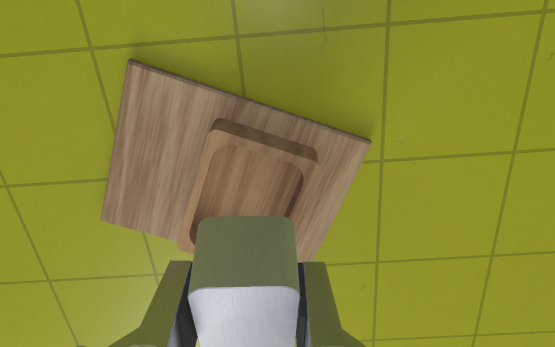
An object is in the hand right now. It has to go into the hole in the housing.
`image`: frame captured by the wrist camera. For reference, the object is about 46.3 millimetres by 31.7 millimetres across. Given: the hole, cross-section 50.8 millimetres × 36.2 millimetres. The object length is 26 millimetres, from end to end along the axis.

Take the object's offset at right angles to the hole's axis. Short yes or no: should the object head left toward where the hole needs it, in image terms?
Yes
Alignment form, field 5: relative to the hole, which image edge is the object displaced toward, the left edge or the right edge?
Right edge
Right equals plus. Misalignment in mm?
4.0 mm
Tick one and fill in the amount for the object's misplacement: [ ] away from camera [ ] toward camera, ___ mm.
Away from camera, 6.9 mm
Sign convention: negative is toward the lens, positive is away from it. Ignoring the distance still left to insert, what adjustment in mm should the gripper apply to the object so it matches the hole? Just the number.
-6.9
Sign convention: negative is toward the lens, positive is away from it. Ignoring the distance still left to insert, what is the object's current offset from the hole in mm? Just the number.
6.9
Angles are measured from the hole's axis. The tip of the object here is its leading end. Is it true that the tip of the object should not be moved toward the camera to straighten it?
Yes
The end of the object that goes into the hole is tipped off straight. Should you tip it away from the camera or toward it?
away
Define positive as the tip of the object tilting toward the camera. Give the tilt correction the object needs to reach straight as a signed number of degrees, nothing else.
-14
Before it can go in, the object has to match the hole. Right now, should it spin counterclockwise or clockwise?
clockwise
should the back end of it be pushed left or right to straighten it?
left
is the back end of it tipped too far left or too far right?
right
